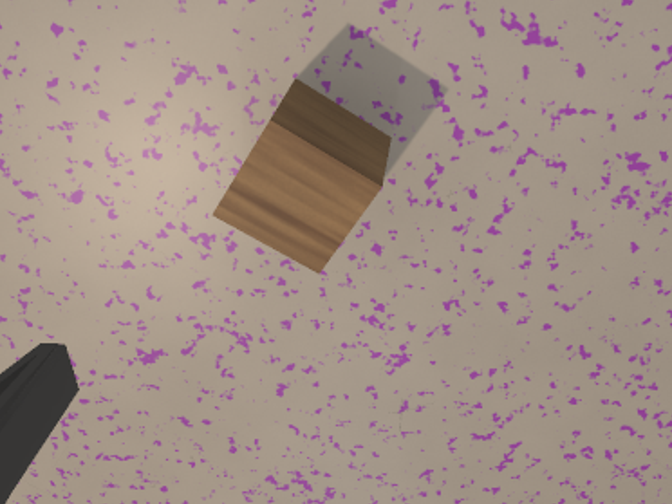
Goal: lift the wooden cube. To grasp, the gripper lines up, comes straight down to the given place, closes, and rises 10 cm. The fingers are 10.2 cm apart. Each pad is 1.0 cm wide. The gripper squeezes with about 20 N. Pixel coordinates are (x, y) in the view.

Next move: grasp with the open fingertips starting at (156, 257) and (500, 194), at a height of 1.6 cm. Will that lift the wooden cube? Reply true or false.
false
